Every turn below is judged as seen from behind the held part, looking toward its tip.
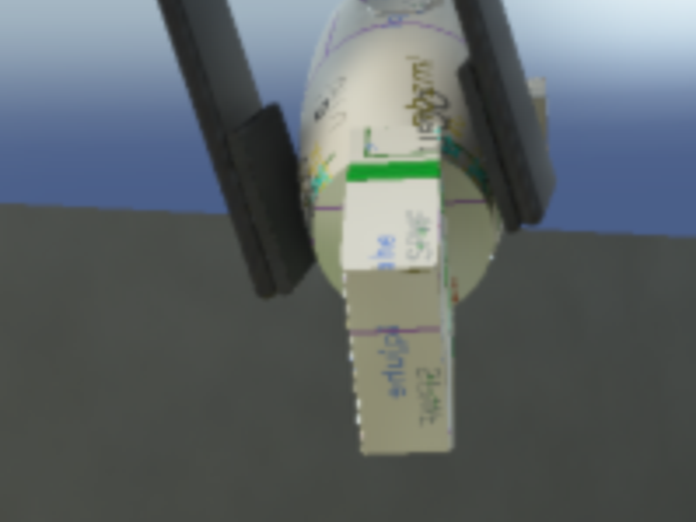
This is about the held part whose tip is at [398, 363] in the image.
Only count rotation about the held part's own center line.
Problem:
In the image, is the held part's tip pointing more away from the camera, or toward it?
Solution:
toward
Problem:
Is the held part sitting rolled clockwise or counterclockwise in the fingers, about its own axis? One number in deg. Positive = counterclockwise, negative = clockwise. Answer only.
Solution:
15.6
